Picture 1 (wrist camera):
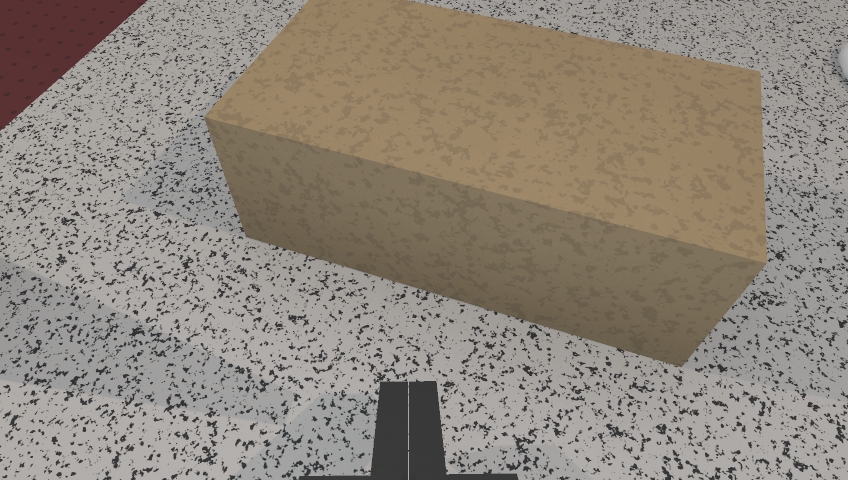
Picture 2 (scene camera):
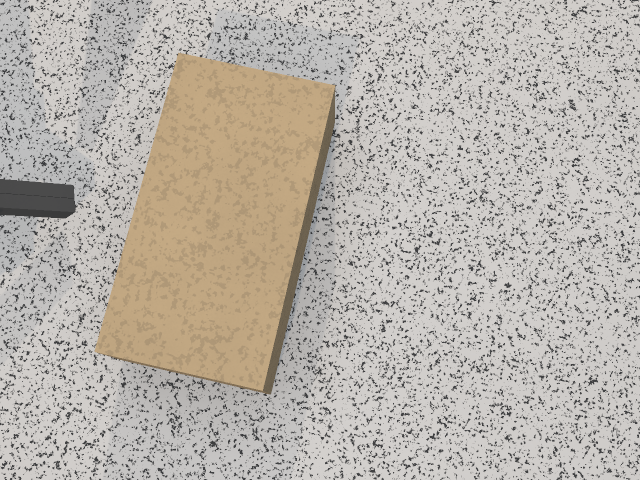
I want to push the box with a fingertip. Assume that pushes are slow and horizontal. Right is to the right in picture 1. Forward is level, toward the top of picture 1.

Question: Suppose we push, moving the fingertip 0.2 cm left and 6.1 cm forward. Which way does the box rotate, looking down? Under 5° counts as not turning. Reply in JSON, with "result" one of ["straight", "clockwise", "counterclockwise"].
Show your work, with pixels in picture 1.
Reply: The push goes from (408, 403) to (406, 210).
In picture 1, it goes mostly up.
The center of mass is at (487, 159). Projected to the push's height, it's at (484, 182).
The push's line passes left of the center of mass.
Pushing up, left of the center of mass, turns it clockwise.
Answer: {"result": "clockwise"}

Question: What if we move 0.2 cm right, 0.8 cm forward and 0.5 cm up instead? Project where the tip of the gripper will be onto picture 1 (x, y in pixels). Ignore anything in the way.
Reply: (416, 364)

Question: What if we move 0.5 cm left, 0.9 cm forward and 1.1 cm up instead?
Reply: (389, 347)

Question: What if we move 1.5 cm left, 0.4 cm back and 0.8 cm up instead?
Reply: (340, 405)

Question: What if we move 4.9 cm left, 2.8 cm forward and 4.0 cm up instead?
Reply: (177, 198)

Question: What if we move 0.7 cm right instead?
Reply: (437, 403)
